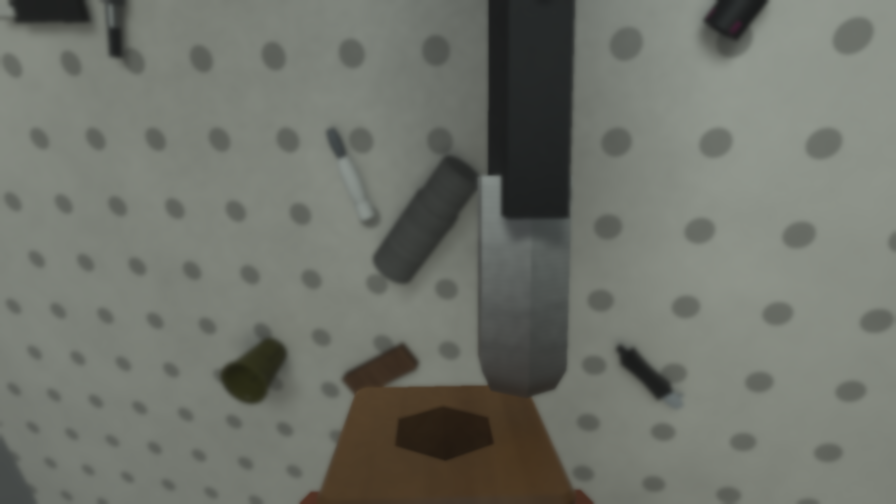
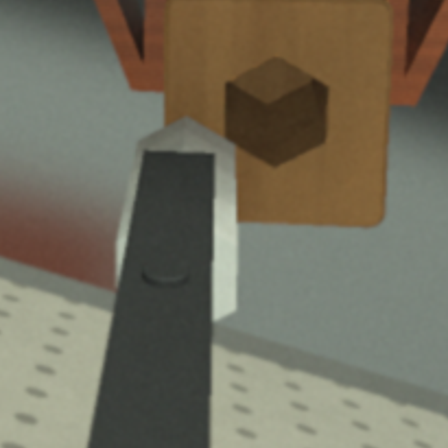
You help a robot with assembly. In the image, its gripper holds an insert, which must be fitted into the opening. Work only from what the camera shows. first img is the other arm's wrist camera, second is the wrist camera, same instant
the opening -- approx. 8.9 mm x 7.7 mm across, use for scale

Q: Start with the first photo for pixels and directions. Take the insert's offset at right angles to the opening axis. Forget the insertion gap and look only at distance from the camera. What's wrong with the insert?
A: Too far from the camera.
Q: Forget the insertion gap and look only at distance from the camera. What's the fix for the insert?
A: Move it toward the camera.
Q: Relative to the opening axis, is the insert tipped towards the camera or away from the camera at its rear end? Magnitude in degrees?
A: 0 degrees
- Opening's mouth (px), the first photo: (444, 429)
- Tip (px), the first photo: (519, 382)
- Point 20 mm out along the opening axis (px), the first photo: (441, 182)
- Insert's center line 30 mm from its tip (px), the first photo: (524, 16)
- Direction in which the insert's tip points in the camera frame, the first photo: [0.01, 0.99, 0.15]
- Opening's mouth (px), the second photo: (275, 113)
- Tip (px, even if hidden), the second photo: (186, 159)
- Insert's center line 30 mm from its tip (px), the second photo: (165, 400)
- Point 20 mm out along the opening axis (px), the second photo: (291, 232)
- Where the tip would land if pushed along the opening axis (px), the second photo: (187, 145)
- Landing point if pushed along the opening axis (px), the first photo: (519, 412)
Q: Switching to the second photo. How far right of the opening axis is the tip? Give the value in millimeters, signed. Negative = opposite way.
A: -6.8
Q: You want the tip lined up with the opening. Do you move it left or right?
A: Right
